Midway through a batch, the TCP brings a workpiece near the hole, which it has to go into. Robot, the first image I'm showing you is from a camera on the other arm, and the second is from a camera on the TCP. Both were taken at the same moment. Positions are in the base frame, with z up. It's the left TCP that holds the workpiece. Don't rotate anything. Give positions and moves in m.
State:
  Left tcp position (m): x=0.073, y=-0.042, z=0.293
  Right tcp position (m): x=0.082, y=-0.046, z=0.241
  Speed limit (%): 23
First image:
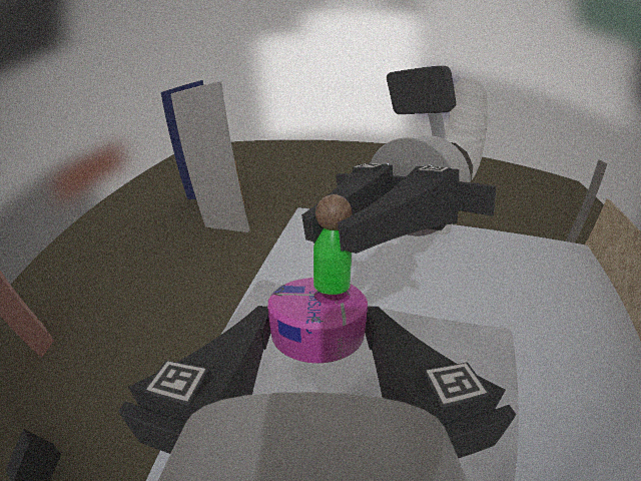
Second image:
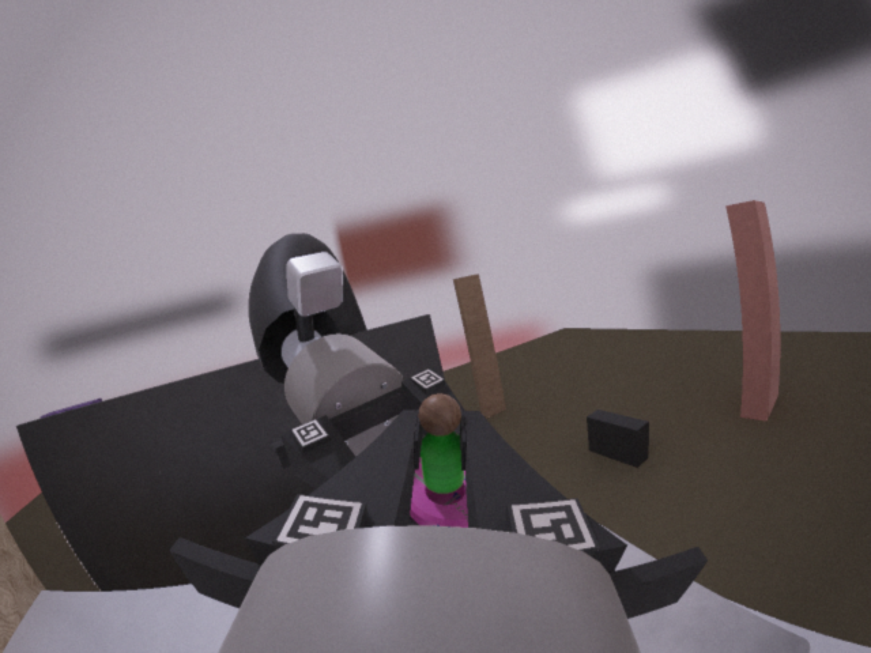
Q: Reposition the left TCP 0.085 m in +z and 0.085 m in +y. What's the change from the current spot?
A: x=0.000, y=0.085, z=0.085
